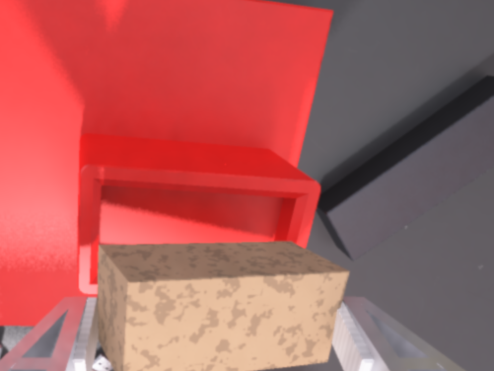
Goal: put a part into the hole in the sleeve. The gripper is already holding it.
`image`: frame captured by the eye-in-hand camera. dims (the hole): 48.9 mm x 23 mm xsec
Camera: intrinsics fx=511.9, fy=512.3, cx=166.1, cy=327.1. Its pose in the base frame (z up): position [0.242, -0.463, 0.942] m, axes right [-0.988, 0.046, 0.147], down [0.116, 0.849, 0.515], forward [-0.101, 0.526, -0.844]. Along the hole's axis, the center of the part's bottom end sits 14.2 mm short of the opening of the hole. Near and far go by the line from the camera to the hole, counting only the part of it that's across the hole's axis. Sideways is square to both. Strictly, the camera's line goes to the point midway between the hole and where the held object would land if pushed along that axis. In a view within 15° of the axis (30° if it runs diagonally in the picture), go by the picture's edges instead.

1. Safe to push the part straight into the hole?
Not yet. Tilt the part's rear end 12 degrees left, pivoting on its leading end. Shift the part 5.2 mm right and 4.0 mm closer to the camera. Then slide it straight in.

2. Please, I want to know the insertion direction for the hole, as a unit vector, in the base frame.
[0.00, 0.00, -1.00]

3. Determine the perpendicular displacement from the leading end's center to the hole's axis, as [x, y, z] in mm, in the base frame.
[-3.3, -5.7, 0.0]

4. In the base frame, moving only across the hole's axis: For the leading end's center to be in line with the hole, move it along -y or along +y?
-y

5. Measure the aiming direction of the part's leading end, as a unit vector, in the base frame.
[0.20, 0.07, -0.98]

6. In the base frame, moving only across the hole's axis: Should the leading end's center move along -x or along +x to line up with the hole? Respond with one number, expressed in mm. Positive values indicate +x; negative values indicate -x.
-3.3

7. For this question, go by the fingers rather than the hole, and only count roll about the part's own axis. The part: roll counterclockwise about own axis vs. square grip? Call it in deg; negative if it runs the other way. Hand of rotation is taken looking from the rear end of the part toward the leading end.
-5

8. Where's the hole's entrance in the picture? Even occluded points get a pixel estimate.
(197, 239)

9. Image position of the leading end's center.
(196, 286)

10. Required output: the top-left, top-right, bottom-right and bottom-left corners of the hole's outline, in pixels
(101, 187), (299, 200), (279, 284), (97, 277)

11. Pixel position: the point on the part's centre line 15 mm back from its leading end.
(224, 312)

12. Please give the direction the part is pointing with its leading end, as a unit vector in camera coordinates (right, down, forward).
[-0.34, -0.42, 0.84]

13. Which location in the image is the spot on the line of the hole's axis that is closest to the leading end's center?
(209, 262)

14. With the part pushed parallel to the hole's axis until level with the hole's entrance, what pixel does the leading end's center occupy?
(185, 261)

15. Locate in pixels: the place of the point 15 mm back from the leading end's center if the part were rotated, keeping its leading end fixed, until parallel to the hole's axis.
(210, 318)
